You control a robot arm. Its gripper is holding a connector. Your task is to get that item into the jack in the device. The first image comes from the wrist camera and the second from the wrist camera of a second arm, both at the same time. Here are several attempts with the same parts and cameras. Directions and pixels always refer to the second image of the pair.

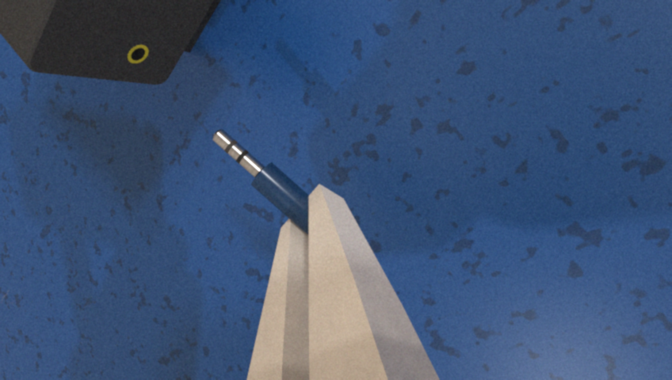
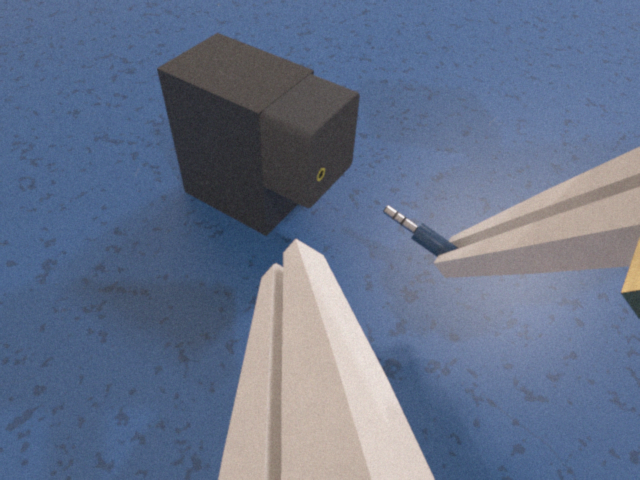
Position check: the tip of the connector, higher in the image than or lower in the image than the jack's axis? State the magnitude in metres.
lower, 0.001 m

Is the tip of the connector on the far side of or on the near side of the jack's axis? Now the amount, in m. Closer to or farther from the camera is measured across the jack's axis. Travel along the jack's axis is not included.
far side, 0.001 m

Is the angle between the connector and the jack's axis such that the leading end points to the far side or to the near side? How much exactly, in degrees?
near side, 9°
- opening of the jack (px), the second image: (321, 174)

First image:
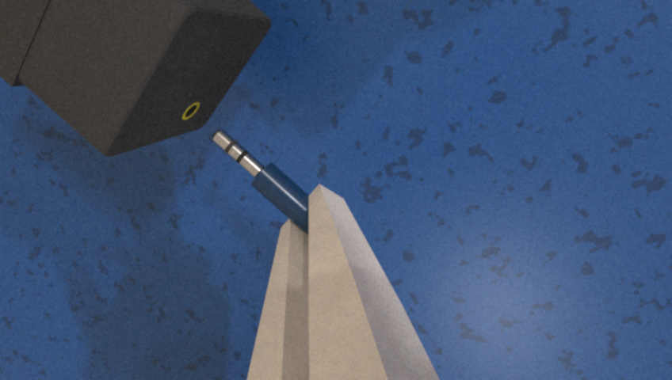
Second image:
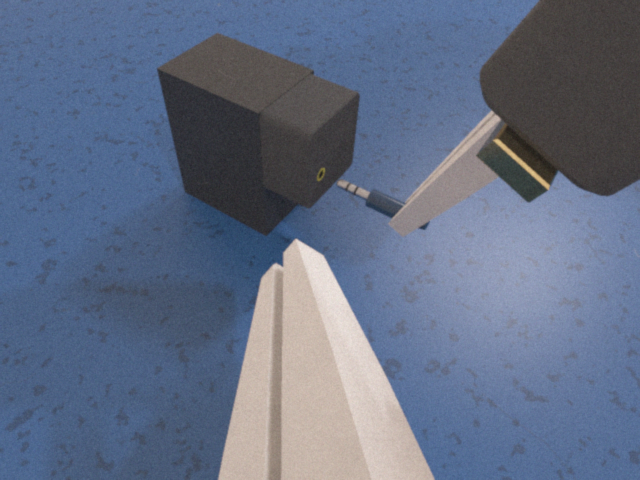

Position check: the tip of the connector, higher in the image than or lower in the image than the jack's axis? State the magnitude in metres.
0.000 m

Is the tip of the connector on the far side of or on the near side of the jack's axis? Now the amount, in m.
0.000 m

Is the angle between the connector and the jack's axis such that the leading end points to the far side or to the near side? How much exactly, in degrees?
0°
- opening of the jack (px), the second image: (321, 174)
